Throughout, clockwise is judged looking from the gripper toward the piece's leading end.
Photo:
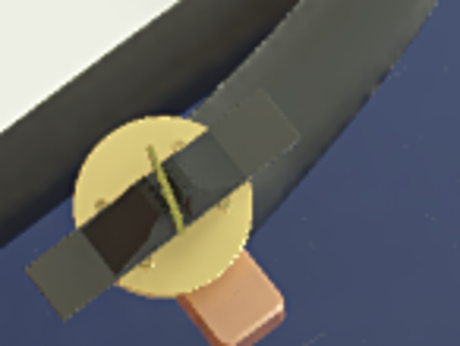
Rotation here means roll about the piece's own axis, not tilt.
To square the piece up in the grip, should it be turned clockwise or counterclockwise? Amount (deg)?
16 degrees clockwise
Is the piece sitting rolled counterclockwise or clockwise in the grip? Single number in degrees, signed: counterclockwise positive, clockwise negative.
16
